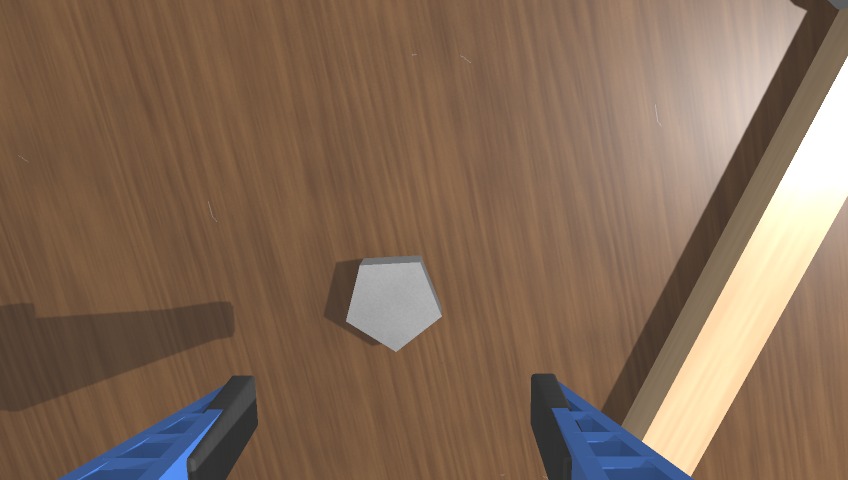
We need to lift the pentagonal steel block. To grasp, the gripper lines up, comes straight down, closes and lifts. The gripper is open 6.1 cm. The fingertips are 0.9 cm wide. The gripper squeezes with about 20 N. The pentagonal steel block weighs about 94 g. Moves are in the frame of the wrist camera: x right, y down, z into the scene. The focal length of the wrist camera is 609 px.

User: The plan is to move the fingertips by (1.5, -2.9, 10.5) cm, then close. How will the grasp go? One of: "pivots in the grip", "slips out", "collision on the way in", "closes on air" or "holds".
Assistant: collision on the way in

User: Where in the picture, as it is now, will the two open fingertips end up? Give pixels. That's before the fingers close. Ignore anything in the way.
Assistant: (368, 257) and (523, 256)

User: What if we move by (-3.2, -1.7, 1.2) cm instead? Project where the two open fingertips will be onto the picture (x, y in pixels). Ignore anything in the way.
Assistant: (138, 318) and (388, 316)

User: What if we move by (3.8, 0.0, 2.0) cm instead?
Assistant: (427, 380) and (666, 379)

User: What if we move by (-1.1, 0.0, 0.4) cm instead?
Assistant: (215, 395) and (479, 394)

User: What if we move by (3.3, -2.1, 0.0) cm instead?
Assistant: (403, 306) and (678, 304)

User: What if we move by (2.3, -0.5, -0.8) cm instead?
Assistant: (354, 386) and (644, 385)

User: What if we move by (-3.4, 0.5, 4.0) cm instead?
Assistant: (176, 381) and (386, 380)

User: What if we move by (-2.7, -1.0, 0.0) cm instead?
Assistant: (137, 354) and (409, 352)
